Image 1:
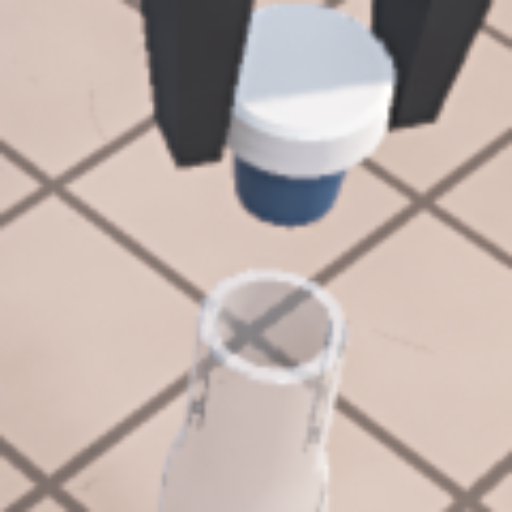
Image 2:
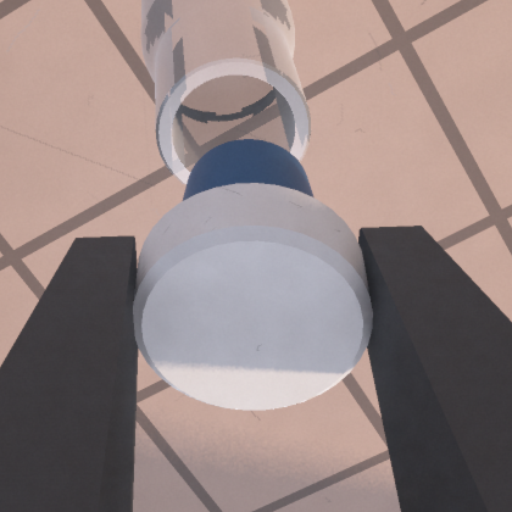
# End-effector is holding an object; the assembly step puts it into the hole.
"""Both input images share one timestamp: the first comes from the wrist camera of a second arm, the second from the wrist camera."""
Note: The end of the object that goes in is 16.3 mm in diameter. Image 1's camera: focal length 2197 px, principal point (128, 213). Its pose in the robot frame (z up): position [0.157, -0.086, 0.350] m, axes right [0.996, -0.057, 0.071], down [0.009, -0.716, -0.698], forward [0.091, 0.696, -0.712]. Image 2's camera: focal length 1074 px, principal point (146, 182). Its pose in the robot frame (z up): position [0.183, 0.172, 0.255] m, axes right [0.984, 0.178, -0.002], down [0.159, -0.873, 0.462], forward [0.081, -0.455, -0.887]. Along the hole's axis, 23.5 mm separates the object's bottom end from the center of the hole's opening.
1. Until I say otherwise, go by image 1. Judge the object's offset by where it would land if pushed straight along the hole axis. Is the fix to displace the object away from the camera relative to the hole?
No
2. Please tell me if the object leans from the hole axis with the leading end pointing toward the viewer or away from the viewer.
away
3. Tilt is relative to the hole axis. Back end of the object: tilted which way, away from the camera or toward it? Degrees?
Toward the camera, 6°
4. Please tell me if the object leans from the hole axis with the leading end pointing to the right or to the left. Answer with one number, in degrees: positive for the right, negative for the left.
+1
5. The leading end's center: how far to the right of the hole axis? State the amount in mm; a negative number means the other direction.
-1.6
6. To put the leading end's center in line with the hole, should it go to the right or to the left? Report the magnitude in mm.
right, 1.6 mm
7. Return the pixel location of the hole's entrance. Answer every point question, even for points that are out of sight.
(273, 323)
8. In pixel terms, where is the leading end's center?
(286, 186)
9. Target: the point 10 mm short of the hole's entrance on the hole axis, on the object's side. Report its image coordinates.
(282, 274)
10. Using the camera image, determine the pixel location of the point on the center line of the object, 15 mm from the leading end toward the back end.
(296, 111)
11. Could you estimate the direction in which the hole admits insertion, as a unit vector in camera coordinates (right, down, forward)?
[-0.07, 0.70, 0.71]
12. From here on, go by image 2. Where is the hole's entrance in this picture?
(233, 132)
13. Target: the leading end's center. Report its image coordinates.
(247, 191)
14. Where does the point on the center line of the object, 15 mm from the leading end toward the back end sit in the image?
(249, 272)
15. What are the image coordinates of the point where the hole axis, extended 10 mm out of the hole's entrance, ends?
(239, 165)
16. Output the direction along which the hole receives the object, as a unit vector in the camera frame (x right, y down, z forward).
[0.00, -0.46, 0.89]
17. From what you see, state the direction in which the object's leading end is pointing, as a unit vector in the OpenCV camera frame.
[0.06, -0.54, 0.84]
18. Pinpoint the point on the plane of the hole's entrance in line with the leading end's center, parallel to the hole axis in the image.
(233, 108)
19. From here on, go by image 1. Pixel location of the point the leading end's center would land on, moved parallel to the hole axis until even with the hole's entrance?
(265, 305)
